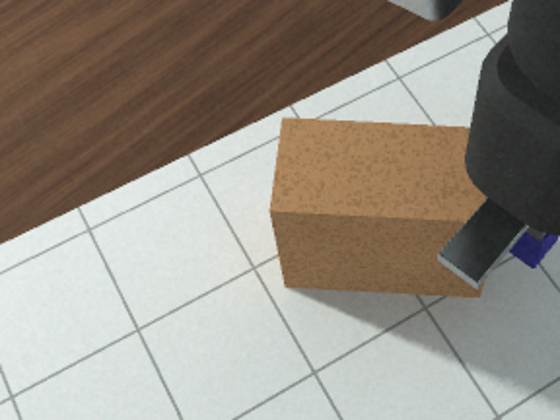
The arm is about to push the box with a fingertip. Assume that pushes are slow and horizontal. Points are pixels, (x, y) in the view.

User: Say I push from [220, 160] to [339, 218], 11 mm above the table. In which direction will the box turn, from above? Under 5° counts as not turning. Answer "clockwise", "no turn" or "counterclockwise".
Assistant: no turn
